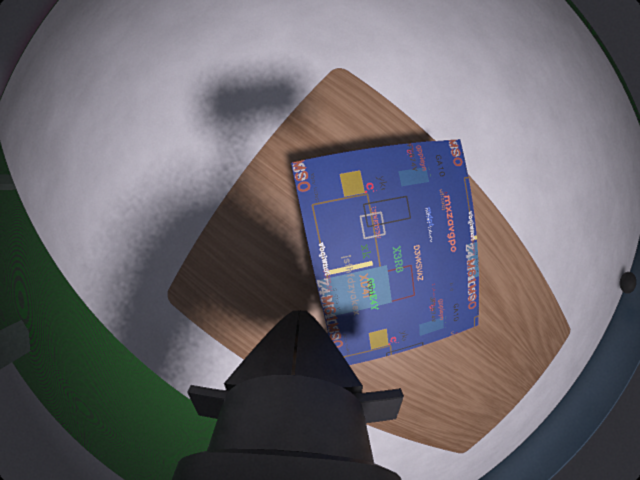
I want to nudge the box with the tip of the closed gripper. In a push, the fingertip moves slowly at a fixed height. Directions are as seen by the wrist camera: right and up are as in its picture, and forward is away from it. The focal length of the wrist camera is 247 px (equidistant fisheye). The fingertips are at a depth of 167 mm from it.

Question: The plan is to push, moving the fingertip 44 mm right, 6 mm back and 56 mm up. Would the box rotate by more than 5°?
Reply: Yes.

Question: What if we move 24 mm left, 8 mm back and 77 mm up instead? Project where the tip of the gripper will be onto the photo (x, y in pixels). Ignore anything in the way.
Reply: [262, 206]

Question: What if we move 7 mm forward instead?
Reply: [301, 315]
